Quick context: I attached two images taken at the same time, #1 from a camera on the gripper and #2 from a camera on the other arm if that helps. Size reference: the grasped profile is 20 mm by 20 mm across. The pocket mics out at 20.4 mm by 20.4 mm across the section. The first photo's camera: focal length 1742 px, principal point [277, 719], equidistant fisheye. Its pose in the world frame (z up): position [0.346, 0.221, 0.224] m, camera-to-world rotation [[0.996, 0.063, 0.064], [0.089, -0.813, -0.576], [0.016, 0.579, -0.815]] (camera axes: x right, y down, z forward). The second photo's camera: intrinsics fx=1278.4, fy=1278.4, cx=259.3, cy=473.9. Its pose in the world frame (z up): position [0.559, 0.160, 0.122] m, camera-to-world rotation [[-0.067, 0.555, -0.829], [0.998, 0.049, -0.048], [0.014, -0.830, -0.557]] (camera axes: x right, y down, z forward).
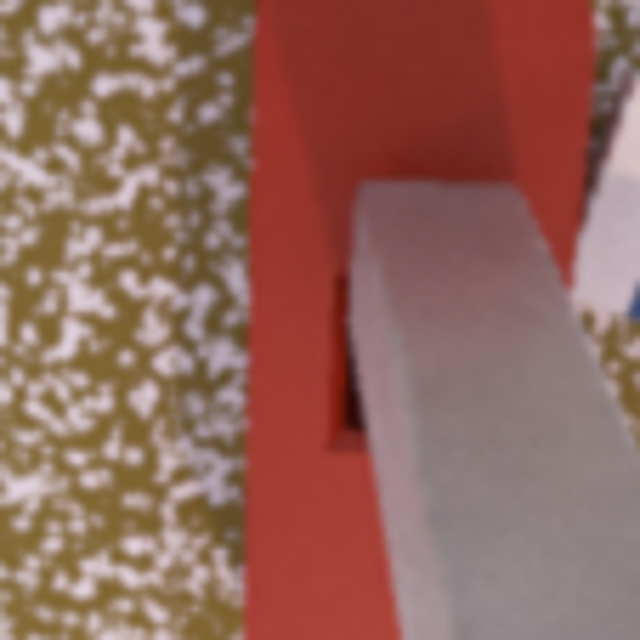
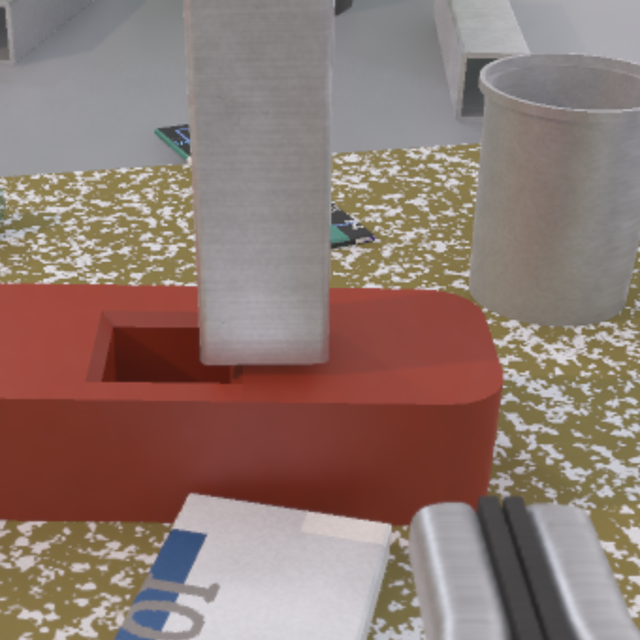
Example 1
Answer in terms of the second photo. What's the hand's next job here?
Move the grasped profile 0.0155 m to the left. Then push it straight in.
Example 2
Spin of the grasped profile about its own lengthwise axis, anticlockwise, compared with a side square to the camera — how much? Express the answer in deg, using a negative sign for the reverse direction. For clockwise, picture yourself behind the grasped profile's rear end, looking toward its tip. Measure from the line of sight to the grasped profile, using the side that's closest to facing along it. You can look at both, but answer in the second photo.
0
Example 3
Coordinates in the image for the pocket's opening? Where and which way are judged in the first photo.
[426, 368]
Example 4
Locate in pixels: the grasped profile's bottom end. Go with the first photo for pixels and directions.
[435, 259]
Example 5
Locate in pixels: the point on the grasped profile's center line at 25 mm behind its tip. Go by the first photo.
[461, 346]
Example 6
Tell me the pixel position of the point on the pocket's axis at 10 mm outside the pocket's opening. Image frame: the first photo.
[434, 401]
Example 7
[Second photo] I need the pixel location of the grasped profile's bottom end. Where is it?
[264, 333]
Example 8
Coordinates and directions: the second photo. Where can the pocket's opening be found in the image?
[168, 345]
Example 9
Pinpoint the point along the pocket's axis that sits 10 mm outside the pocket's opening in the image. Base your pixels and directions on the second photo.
[167, 289]
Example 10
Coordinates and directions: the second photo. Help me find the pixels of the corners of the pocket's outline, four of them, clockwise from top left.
[112, 316], [232, 317], [230, 377], [99, 375]
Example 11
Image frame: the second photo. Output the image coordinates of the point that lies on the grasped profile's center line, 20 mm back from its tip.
[262, 217]
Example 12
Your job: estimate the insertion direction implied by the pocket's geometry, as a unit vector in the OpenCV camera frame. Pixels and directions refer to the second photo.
[-0.01, 0.83, 0.56]
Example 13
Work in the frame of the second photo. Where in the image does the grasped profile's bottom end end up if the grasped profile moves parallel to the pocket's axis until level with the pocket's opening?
[264, 346]
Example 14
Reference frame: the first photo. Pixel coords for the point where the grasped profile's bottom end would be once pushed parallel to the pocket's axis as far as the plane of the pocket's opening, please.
[433, 253]
